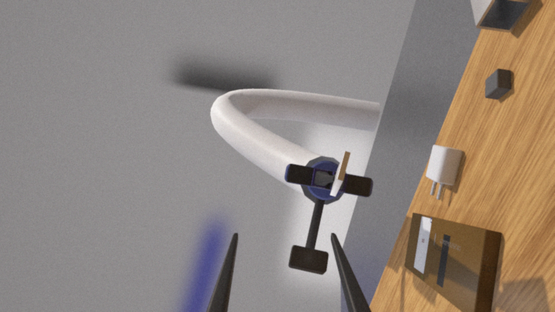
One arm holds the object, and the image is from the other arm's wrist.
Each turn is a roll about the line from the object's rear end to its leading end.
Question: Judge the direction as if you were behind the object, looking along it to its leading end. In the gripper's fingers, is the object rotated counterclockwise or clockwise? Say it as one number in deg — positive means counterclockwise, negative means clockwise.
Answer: 7
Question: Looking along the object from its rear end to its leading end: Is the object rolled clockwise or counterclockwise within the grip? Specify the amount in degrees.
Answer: 7 degrees counterclockwise
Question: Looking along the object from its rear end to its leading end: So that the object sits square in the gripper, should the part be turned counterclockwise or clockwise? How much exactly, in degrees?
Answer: 7 degrees clockwise
